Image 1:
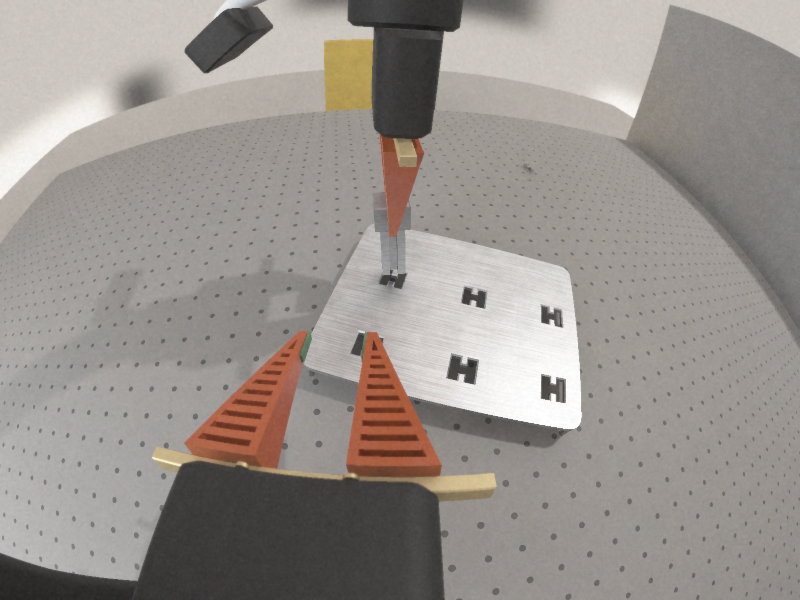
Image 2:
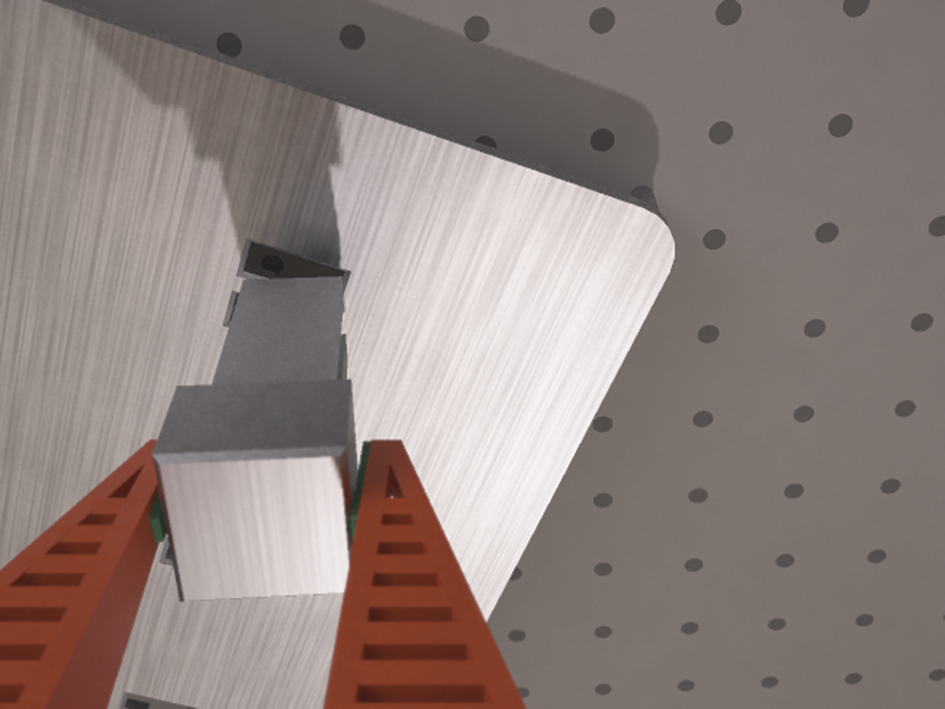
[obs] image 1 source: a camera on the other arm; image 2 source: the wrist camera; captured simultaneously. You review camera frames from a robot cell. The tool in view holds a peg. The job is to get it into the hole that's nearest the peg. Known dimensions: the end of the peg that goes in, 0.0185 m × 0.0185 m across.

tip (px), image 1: (393, 267)
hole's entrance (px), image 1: (393, 277)
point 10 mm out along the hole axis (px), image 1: (393, 269)
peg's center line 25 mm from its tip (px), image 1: (392, 243)
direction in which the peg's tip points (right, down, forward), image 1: [0.01, 0.69, 0.73]
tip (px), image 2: (296, 321)
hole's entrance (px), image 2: (285, 299)
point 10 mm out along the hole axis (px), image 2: (277, 324)
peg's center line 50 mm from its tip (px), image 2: (270, 471)
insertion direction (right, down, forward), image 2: [0.00, -0.54, 0.84]
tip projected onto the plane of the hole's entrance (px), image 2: (303, 298)
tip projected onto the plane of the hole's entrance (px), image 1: (392, 274)
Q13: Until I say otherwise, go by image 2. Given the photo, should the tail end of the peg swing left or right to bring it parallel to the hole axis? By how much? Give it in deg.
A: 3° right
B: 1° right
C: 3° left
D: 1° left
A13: C
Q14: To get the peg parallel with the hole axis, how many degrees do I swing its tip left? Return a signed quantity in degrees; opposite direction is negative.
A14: -3
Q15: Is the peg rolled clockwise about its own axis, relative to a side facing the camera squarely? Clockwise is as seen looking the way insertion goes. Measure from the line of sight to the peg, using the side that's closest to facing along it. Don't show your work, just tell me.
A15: no
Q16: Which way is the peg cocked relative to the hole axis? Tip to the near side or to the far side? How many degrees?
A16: far side, 5°
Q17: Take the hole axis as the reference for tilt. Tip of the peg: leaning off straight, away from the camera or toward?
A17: Away
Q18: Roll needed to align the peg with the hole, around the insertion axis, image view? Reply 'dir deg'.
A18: cw 20
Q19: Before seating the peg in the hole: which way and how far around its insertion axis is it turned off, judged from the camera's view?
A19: counterclockwise 20°
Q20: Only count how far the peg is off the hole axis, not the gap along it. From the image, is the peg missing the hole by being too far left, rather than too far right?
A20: No
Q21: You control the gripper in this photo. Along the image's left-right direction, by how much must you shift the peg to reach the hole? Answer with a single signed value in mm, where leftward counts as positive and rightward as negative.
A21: +3.3 mm
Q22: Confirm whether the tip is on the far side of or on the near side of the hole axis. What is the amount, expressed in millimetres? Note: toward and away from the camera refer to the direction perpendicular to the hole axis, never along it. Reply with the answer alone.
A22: near side, 1.3 mm
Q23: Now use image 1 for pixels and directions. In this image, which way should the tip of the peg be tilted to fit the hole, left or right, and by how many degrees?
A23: Left, 4 degrees
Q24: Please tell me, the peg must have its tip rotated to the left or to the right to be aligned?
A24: To the left.
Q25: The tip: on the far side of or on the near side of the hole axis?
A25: far side
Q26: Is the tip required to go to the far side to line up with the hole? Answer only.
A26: no
